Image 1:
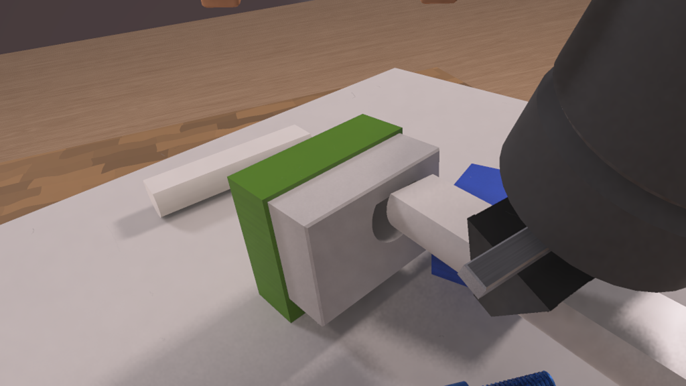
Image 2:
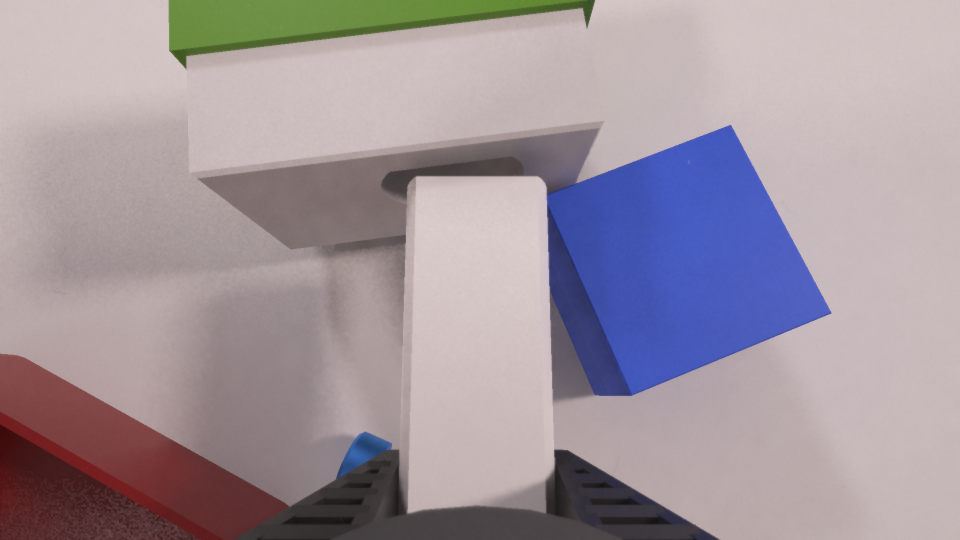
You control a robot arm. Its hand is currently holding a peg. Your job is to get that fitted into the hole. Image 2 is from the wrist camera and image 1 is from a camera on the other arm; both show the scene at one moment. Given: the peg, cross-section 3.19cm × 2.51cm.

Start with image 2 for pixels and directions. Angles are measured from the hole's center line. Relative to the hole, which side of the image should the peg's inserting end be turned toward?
Left
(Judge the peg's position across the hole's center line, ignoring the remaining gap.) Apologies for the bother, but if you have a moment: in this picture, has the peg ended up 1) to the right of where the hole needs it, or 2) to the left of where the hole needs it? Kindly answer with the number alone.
1
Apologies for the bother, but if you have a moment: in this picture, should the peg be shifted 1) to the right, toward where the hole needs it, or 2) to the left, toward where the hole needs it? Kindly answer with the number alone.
2
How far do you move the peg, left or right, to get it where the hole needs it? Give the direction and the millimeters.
5.2 mm left
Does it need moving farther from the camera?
Yes.
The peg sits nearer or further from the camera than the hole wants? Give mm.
Nearer, 5.9 mm.
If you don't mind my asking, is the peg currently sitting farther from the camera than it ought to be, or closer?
closer
